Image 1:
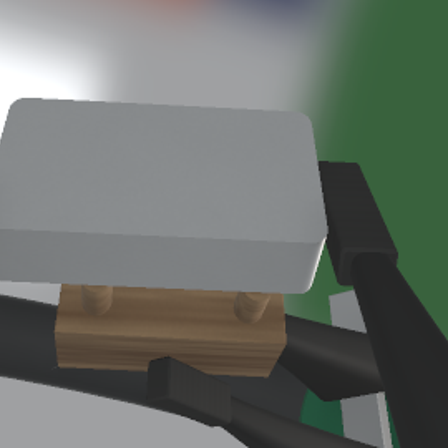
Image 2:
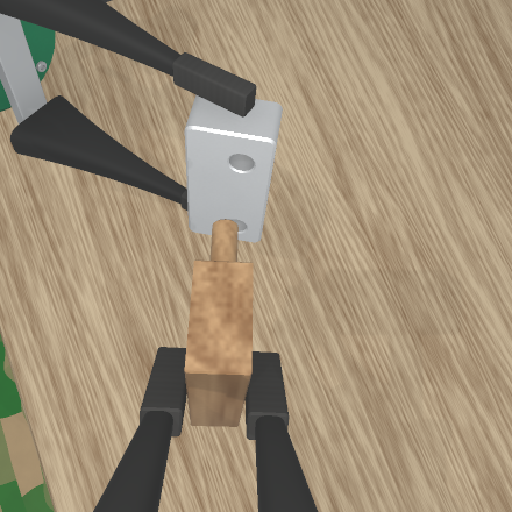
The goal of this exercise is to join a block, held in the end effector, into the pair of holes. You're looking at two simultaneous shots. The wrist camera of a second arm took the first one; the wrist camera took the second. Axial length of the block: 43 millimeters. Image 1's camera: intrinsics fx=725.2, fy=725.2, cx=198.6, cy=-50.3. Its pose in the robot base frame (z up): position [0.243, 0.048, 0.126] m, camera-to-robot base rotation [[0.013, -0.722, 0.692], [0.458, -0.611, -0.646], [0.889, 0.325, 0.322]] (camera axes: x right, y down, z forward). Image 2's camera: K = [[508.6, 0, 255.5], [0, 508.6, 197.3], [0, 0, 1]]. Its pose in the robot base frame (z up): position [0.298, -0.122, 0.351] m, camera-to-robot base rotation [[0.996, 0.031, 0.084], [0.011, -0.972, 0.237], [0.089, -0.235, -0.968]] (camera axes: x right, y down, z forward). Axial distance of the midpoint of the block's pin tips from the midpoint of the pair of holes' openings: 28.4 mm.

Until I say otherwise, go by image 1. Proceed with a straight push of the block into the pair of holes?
Not yet. Tilt the block's back end 2 degrees right and 8 degrees towards the camera, pivoting on its leading end. Shift the block 7.3 mm left. Then push it straight in.

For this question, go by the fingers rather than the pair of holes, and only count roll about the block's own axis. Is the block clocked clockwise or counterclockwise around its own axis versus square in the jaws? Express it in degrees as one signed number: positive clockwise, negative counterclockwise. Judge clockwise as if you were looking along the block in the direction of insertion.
0
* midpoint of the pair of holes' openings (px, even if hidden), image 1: (149, 200)
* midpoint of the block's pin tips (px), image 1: (178, 279)
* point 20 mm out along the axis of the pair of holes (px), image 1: (146, 256)
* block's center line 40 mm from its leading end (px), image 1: (165, 339)
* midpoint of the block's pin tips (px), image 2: (223, 256)
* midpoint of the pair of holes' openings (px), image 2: (238, 197)
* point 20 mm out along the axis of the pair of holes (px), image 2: (227, 245)
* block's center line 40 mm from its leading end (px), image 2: (216, 394)
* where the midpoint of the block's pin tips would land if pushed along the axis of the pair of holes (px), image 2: (239, 184)
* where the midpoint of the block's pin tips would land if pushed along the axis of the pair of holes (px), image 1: (185, 202)
